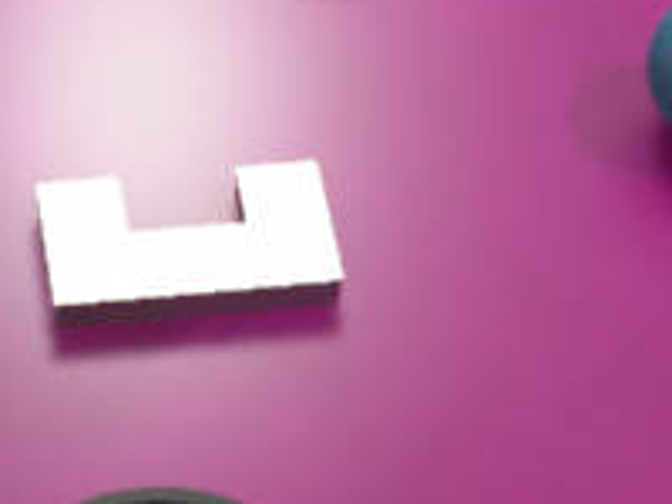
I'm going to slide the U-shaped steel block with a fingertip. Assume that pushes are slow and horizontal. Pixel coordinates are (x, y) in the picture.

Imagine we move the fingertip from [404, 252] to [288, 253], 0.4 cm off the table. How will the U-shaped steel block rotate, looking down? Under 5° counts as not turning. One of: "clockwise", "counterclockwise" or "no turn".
no turn
